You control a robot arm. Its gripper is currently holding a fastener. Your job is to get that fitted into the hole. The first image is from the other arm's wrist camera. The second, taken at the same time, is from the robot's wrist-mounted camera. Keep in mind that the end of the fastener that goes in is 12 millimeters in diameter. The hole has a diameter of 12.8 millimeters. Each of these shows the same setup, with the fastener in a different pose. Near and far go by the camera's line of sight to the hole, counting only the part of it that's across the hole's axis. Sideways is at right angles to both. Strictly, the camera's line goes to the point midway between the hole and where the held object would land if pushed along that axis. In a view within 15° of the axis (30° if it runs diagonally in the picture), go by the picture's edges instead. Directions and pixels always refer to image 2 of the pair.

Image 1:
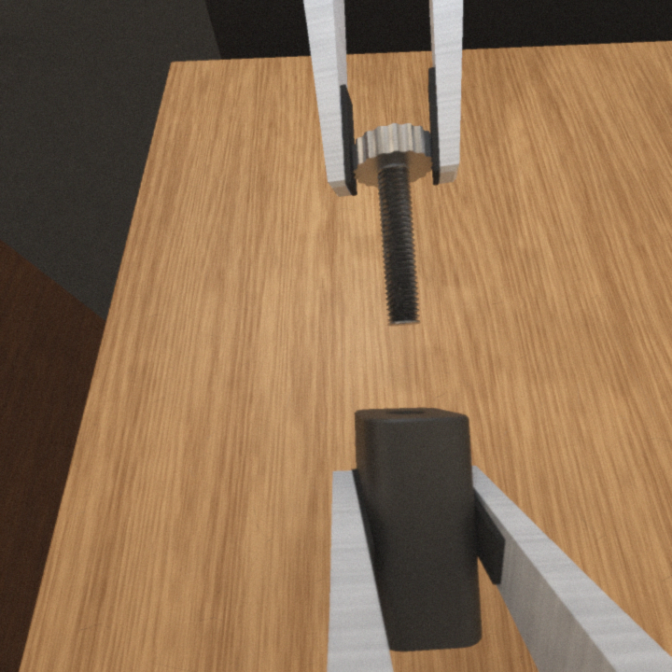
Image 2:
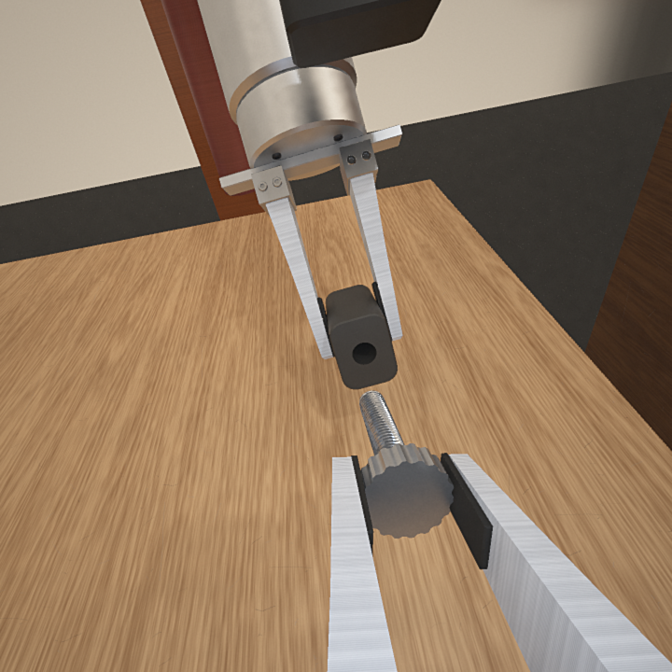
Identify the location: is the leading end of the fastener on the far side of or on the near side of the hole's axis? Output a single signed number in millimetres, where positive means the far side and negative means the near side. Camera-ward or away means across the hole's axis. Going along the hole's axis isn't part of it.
+10
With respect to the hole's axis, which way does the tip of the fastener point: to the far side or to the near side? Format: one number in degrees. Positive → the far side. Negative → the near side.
+4
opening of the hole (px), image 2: (364, 353)
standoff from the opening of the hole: 30 mm

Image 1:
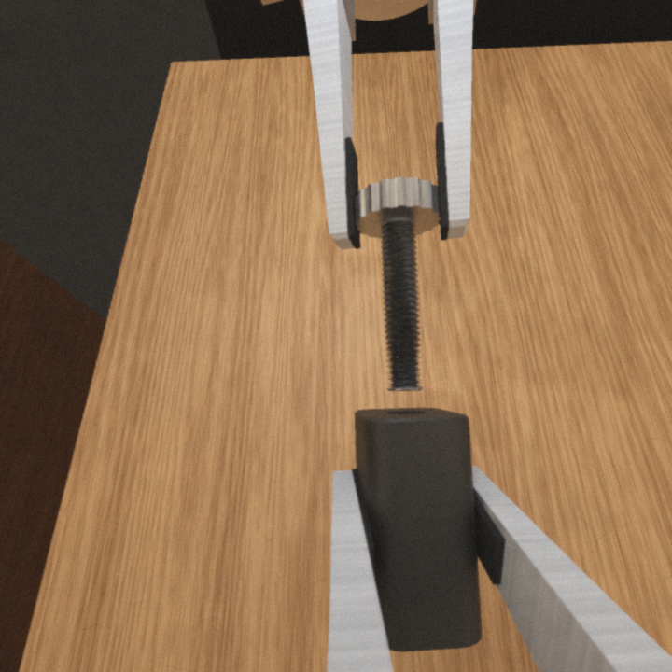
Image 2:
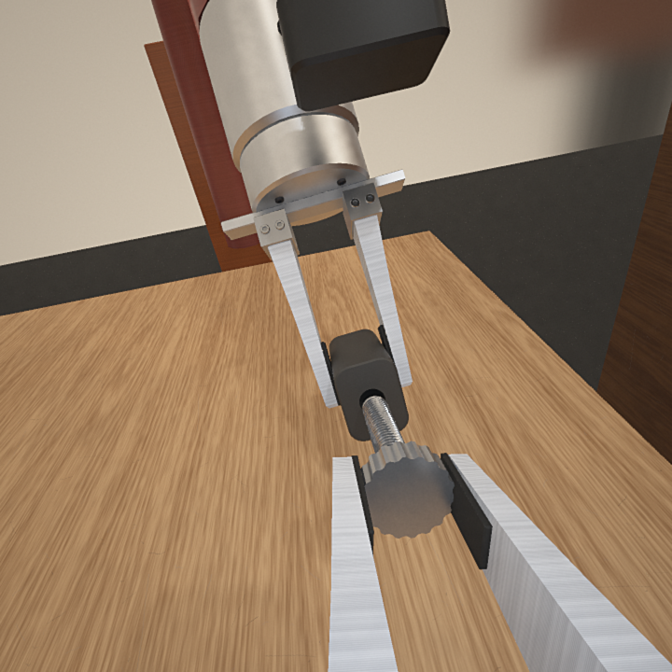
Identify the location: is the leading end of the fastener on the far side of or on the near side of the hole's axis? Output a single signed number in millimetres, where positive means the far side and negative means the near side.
0
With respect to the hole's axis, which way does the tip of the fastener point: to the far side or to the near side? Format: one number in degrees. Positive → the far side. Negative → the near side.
0
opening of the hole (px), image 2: (372, 401)
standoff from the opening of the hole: 7 mm

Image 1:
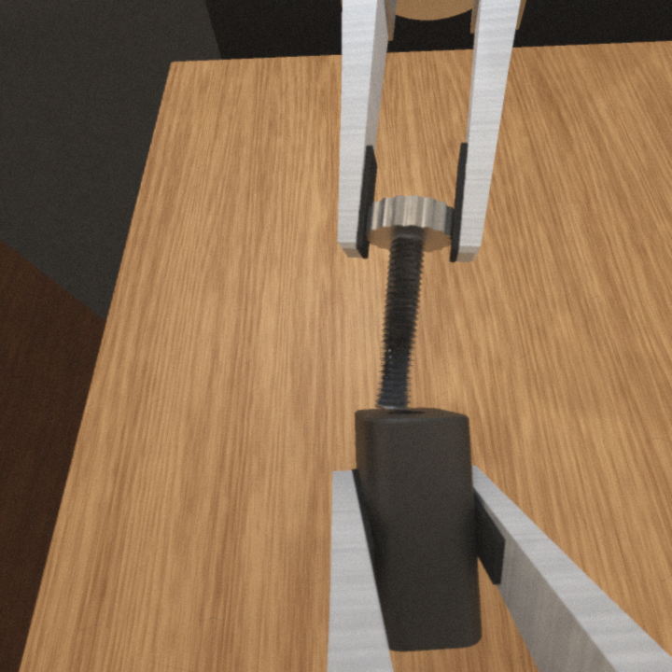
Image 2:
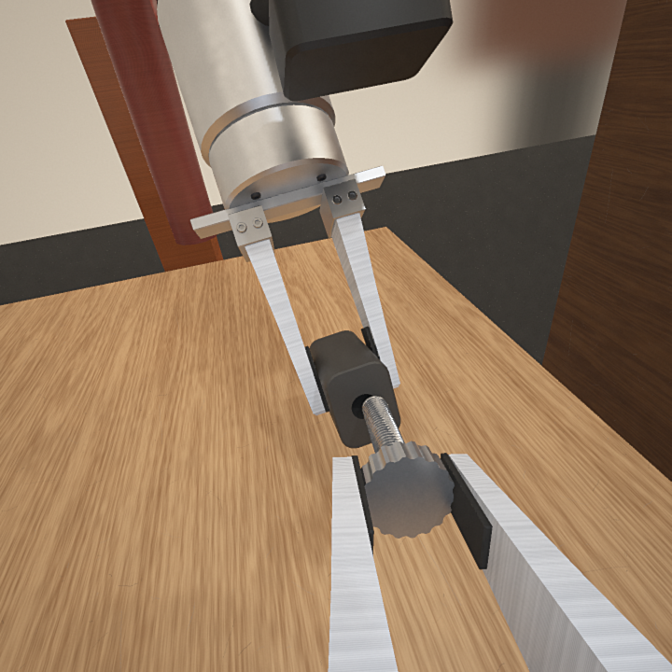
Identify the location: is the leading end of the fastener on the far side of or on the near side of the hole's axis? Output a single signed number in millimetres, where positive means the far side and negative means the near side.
+2
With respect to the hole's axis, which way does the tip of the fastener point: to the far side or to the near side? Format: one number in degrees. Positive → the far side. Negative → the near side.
+5
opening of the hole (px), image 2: (364, 406)
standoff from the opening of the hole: 1 mm
